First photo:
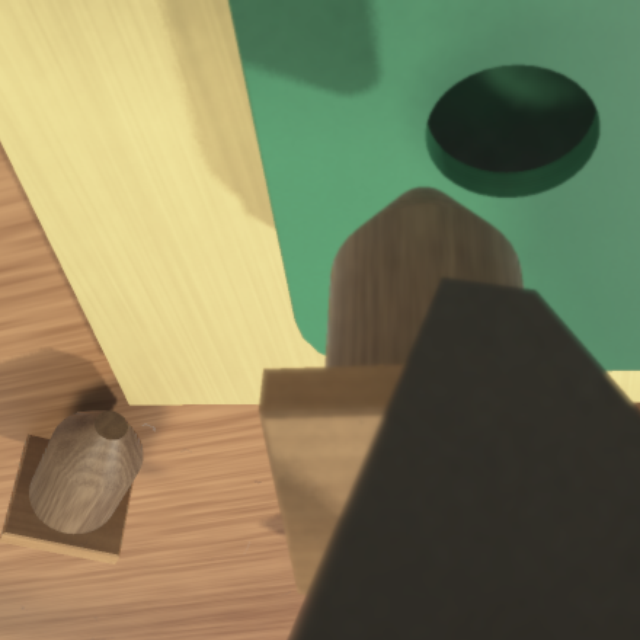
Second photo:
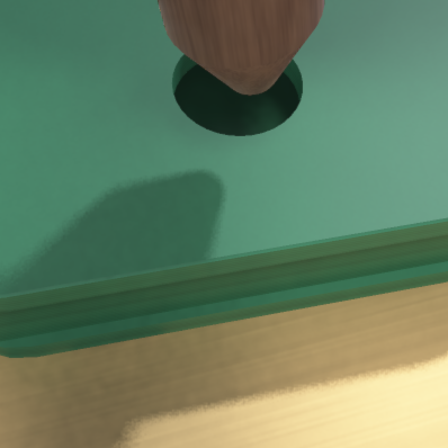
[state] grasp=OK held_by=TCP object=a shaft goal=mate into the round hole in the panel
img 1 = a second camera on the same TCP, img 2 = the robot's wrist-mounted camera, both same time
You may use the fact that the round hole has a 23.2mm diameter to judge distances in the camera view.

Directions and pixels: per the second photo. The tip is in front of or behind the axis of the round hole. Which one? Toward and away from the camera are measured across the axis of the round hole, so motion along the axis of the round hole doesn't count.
In front
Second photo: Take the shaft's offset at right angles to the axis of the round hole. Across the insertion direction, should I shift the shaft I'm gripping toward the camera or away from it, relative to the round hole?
I should shift it away from the camera.
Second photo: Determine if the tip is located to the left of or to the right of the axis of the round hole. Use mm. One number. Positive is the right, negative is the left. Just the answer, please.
2
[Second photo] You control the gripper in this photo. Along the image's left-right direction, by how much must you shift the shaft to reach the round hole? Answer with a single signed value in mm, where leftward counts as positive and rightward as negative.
+2 mm
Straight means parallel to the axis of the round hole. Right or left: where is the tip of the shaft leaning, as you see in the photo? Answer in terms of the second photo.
right
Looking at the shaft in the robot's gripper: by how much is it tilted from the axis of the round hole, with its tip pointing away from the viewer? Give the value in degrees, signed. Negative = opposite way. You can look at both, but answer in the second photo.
1
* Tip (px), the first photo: (423, 212)
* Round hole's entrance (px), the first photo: (512, 136)
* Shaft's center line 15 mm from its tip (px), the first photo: (426, 293)
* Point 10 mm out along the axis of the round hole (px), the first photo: (515, 190)
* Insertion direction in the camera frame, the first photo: [0.00, -0.84, 0.55]
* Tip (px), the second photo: (252, 75)
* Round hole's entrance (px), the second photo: (237, 83)
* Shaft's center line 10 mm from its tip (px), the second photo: (245, 23)
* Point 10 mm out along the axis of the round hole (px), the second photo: (240, 39)
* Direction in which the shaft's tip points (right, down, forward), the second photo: [0.12, 0.39, 0.91]
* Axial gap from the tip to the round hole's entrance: 14 mm
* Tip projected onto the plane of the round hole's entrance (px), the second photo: (247, 136)
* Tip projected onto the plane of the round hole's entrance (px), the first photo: (424, 131)
